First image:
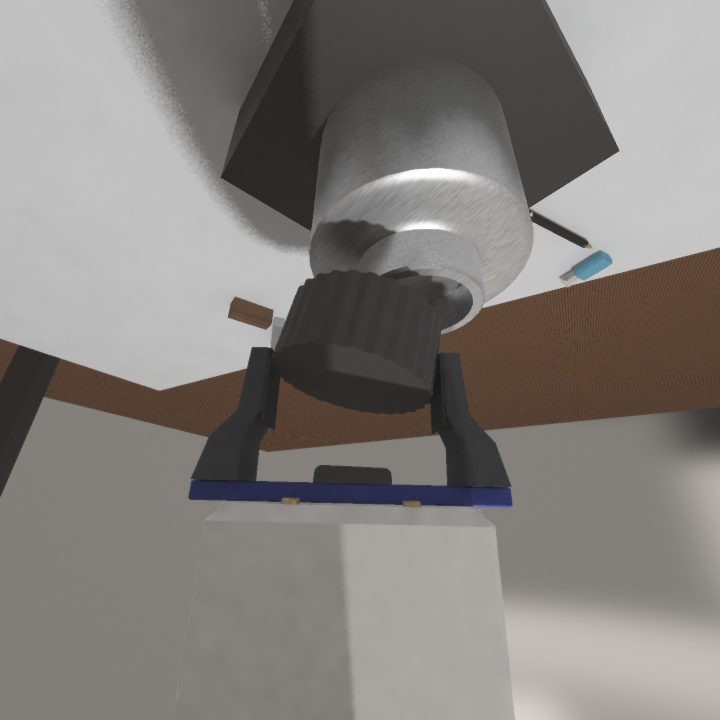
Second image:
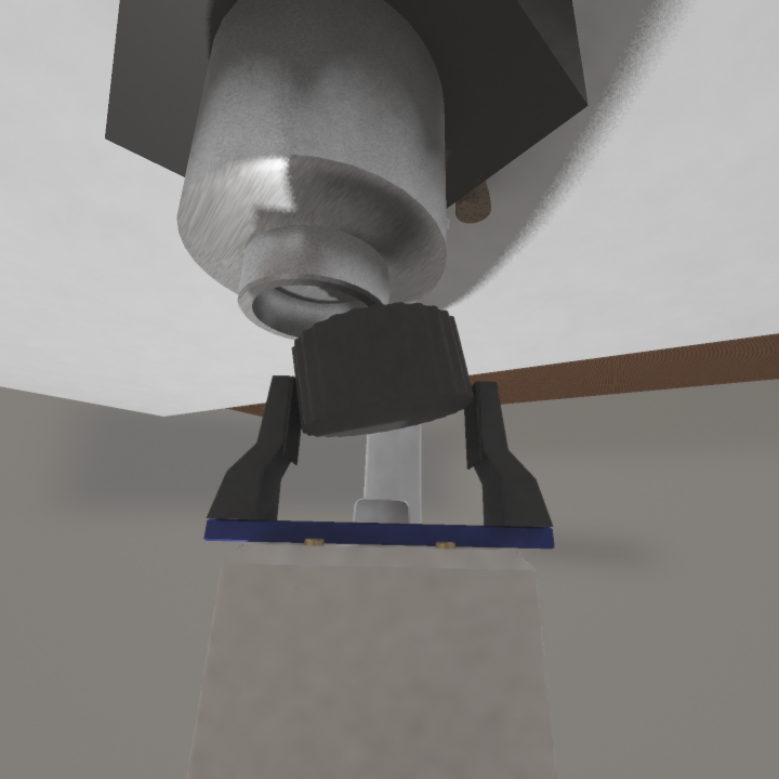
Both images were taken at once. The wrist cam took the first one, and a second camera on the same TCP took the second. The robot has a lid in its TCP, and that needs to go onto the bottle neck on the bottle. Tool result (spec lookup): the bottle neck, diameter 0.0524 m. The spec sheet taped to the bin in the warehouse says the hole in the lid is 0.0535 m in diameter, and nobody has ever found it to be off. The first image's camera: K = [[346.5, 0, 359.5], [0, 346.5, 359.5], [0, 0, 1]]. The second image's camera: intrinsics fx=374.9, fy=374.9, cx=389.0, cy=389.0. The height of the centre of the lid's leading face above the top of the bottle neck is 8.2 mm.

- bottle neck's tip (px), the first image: (419,308)
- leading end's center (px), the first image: (366,321)
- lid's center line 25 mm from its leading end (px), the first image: (351,377)
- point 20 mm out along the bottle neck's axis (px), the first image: (421,351)
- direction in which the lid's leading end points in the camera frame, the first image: [0.22, -0.87, 0.43]
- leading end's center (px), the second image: (375,343)
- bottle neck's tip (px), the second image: (315,317)
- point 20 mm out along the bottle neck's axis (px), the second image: (310,370)
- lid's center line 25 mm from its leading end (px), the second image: (387,410)
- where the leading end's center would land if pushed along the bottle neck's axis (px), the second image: (376,322)
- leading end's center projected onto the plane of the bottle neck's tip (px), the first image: (366,303)
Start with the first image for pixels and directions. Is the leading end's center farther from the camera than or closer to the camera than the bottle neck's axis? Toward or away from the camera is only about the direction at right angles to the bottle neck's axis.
closer
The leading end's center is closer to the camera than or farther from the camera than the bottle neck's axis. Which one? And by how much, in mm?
closer, 5.2 mm
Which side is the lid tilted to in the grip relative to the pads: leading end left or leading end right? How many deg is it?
right, 11.7 degrees
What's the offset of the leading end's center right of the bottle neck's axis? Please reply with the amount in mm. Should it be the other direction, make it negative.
-21.4
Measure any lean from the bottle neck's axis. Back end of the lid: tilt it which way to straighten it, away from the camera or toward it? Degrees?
Away from the camera, 2.1°
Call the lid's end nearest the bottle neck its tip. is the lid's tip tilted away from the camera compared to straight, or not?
yes
